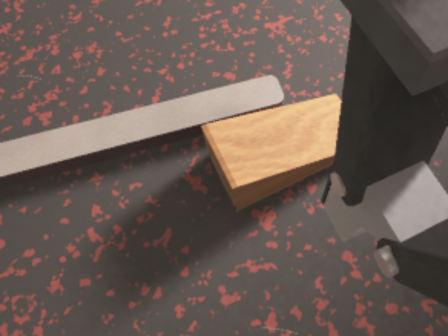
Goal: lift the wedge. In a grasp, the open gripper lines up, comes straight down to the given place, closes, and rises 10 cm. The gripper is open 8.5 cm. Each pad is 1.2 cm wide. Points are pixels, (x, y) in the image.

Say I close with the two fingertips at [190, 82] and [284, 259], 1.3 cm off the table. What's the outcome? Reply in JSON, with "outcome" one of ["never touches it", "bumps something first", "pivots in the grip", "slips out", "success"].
{"outcome": "success"}
